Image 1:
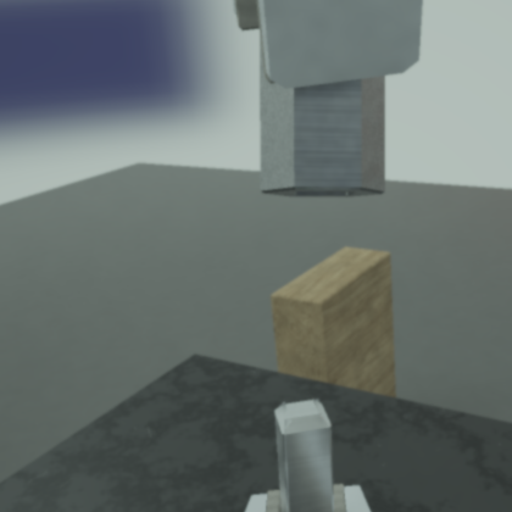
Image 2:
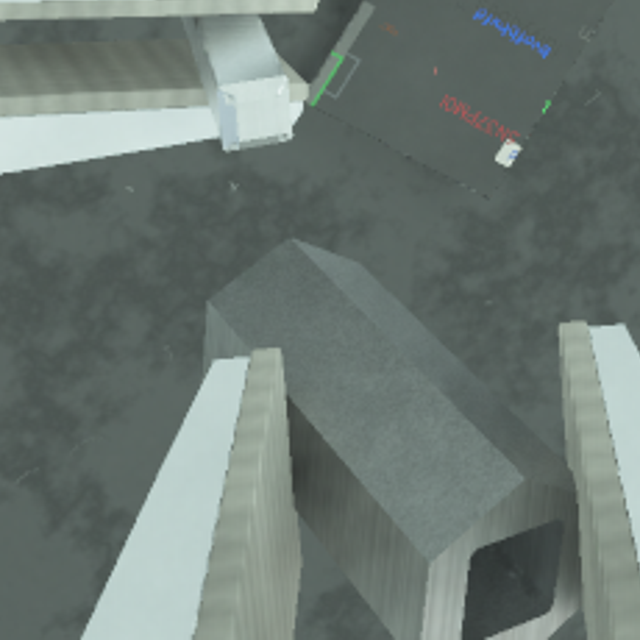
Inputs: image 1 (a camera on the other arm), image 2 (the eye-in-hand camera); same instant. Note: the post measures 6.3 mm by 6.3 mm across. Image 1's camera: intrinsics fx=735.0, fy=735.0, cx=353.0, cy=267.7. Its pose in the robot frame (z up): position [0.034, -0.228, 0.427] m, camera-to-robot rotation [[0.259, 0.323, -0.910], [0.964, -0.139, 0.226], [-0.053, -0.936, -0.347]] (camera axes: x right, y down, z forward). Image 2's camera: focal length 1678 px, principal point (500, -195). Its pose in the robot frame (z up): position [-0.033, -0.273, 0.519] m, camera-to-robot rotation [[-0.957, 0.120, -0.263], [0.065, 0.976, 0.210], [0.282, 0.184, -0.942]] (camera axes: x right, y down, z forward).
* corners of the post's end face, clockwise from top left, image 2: (225, 97), (283, 87), (288, 141), (231, 151)
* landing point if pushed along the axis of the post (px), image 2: (228, 158)
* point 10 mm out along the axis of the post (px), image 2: (275, 166)
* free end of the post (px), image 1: (301, 408)
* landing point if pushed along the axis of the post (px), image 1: (331, 416)
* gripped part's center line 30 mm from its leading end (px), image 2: (511, 580)
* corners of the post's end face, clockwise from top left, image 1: (278, 402), (317, 396), (326, 415), (285, 422)
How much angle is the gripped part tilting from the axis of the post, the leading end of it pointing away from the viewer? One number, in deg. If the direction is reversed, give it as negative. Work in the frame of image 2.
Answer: -9
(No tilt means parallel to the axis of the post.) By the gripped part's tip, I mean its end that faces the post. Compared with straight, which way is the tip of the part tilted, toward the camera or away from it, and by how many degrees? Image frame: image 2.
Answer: Toward the camera, 9°
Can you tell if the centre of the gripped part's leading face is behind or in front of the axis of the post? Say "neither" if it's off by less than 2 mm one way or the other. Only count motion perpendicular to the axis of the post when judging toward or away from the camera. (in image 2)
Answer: behind
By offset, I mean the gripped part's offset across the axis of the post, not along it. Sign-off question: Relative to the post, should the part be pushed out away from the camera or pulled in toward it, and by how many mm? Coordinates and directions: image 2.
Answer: In toward the camera, 2.6 mm
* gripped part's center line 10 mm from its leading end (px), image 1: (323, 104)
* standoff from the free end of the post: 29.0 mm
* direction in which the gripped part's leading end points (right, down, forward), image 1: [0.00, 1.00, 0.03]
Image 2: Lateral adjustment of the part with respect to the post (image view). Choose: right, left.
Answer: Right
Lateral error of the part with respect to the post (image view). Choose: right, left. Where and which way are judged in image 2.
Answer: Left
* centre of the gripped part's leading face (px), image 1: (323, 193)
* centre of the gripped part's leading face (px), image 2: (280, 322)
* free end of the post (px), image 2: (257, 119)
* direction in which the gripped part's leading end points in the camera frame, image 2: [-0.56, -0.26, 0.79]
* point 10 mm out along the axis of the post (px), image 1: (298, 338)
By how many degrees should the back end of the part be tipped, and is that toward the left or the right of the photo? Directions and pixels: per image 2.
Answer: 15°, toward the left.
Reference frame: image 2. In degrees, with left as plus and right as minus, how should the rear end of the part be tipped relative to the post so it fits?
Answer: +15°
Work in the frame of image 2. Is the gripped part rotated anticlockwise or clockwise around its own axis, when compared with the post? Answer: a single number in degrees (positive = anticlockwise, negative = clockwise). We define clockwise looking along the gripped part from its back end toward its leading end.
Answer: -8
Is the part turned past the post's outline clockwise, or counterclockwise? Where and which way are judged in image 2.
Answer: clockwise
